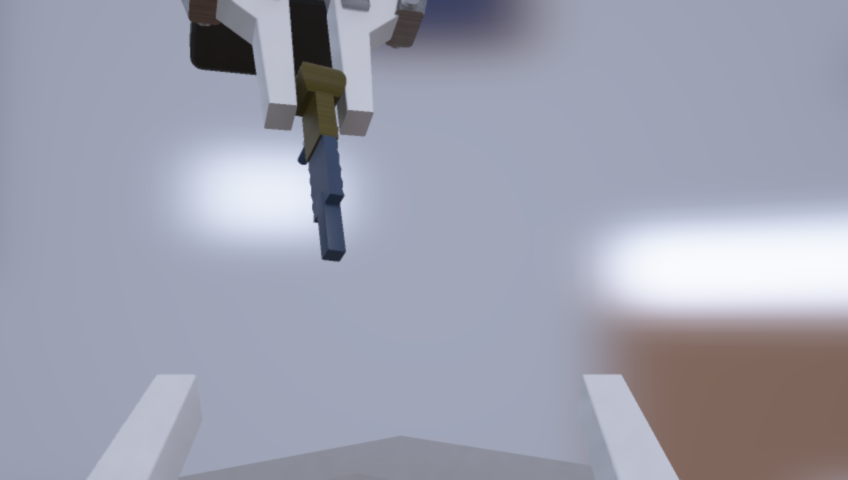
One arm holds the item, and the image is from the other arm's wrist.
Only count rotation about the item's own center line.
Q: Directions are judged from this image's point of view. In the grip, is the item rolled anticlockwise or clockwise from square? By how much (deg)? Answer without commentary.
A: 9° clockwise

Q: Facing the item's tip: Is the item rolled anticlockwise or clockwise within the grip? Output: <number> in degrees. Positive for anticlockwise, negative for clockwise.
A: -9
